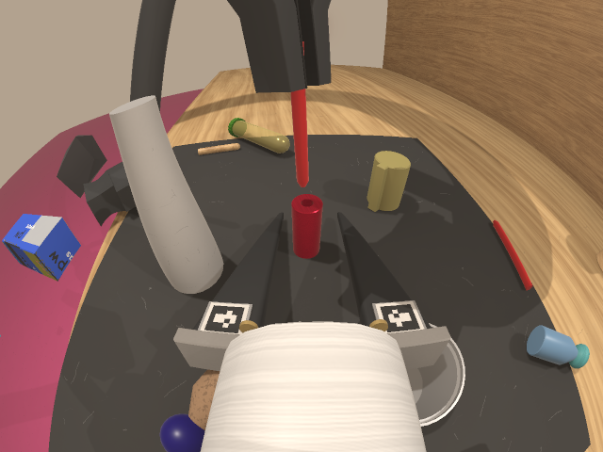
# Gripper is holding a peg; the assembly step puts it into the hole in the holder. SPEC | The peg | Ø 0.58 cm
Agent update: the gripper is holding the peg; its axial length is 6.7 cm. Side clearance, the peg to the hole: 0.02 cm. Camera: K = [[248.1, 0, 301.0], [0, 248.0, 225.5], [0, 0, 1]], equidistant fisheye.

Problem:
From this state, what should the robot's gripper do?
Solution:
Swing the peg's back end 2 degrees right and 5 degrees away from the camera, pivoting on its leading end. Move the peg 2.1 mm right and 1.8 mm towards the camera. Then slide it straight in.

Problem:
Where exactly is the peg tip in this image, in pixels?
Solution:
(303, 185)

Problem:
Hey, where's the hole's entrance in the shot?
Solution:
(307, 202)

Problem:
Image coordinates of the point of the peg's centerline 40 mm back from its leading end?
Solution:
(298, 108)

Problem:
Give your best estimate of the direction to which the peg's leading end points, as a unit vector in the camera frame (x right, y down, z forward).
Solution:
[0.04, 0.66, 0.75]

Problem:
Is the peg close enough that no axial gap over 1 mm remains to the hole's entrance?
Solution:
No

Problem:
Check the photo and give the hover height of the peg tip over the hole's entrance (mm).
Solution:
9.1 mm

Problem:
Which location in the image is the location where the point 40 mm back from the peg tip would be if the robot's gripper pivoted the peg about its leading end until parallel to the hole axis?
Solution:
(303, 105)

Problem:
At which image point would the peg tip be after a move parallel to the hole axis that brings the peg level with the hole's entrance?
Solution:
(303, 200)
